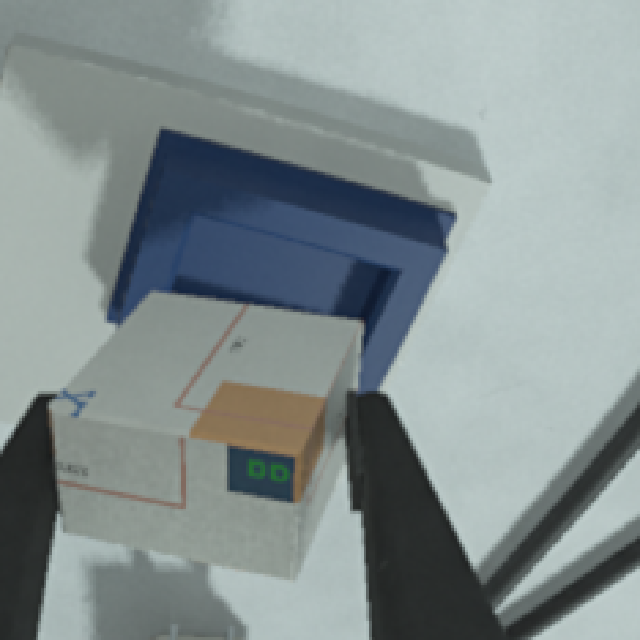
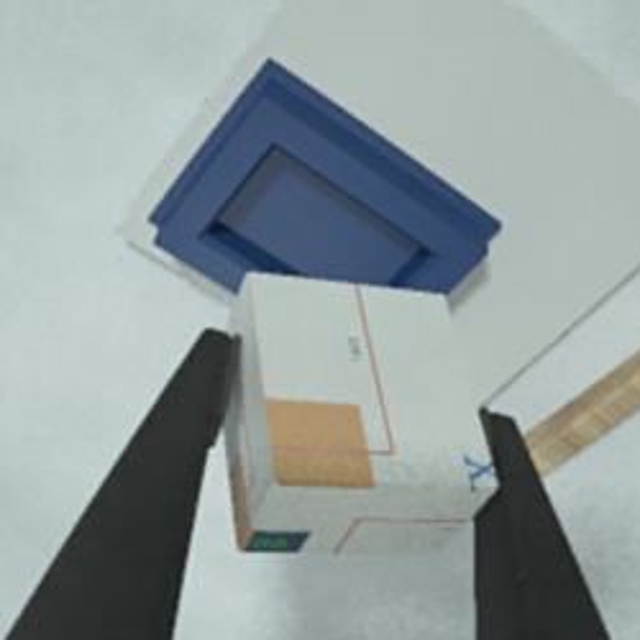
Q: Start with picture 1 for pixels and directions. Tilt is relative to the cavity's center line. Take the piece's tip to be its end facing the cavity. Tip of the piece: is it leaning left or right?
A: Right.
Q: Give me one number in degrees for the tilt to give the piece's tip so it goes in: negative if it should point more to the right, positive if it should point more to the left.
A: +16°
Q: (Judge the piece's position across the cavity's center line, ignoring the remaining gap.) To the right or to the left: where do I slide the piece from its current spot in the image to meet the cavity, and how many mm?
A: To the right, 3 mm
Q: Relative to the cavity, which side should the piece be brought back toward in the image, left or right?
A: Right
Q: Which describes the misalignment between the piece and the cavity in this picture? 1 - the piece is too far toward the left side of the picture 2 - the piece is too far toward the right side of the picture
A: 1
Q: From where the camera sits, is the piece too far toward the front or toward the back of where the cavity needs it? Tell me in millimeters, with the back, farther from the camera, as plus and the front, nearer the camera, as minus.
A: -1 mm
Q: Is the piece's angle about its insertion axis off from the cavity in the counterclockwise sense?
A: Yes.
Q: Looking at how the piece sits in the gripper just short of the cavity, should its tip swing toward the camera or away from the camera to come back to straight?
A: Its tip should swing 10° toward the camera.
